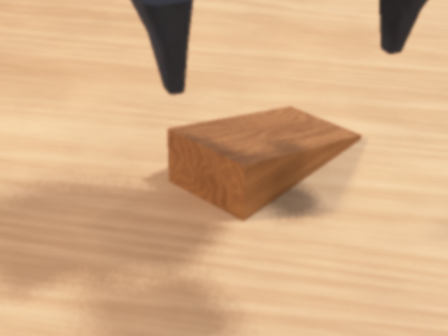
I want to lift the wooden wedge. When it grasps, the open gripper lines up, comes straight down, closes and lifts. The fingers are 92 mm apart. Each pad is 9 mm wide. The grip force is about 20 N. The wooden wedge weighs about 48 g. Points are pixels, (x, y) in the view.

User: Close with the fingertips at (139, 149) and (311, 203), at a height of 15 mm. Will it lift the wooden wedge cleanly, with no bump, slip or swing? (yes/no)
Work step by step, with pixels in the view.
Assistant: Way in: clear.
The fingers overlap it by 15 mm from their tips.
Width at the pads: 50 mm
Once gripped, the pads press on it about 5° from head-on.
Weight: about 48 g
Center of mass: (253, 152), 32 mm horizontally from the middle of where it's gripped
The pads can hold that.
Answer: yes
